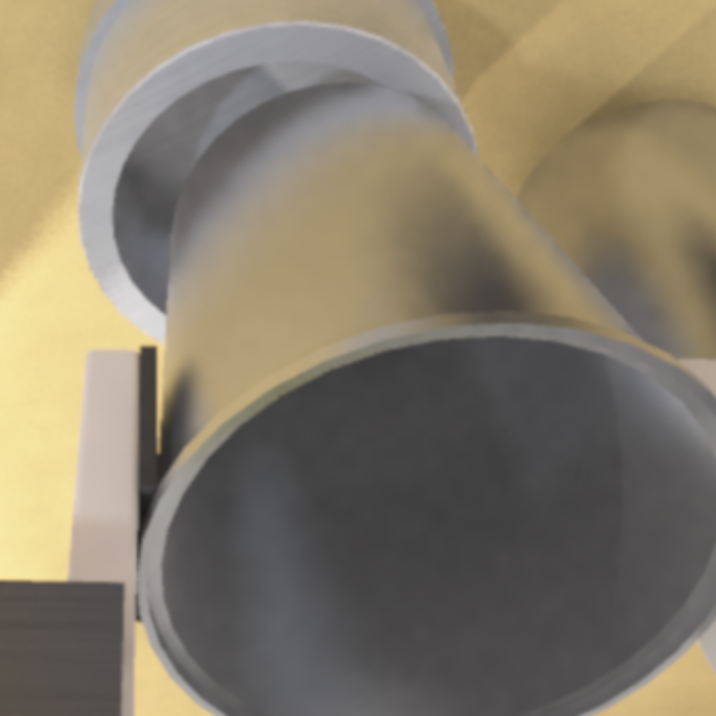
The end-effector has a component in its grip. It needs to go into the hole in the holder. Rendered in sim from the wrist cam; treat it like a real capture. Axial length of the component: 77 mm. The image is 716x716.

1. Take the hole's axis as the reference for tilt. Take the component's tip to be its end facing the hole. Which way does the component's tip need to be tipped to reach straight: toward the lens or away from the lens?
Toward the lens, by 7.3°.
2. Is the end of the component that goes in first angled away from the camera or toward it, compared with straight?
away
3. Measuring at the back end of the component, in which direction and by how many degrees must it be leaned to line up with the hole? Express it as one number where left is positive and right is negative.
+3.0°
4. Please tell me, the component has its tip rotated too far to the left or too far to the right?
Too far to the left.
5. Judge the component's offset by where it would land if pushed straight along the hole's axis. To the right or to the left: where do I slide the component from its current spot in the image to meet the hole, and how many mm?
To the left, 7 mm
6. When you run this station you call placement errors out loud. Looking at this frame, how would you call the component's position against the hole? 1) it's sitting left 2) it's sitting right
2
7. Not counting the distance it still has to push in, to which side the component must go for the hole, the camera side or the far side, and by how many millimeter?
To the camera side, 3 mm.
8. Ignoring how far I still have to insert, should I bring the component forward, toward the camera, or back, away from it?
I should bring it forward.
